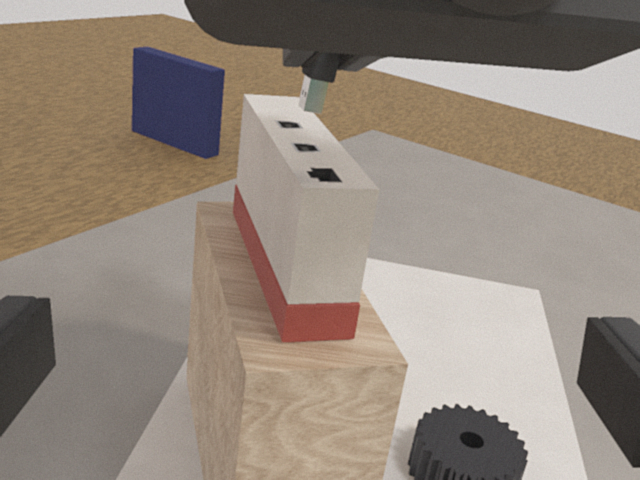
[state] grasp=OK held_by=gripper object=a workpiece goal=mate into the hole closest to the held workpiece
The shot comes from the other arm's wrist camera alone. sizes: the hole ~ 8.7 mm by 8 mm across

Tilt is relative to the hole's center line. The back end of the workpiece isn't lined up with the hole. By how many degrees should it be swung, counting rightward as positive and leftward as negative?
-5°

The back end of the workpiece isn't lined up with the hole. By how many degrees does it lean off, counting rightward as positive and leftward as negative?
+5°

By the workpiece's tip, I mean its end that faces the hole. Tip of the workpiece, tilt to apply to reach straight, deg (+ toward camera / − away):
-5°

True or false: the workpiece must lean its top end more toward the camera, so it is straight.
True
